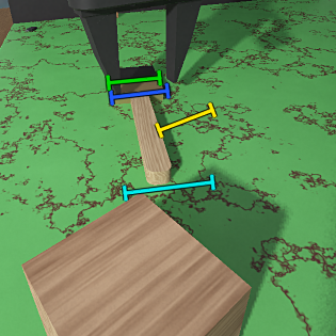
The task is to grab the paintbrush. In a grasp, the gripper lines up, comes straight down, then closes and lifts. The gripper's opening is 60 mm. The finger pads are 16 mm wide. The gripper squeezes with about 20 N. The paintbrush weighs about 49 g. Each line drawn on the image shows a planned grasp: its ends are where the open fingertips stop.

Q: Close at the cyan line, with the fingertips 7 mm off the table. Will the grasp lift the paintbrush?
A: No.
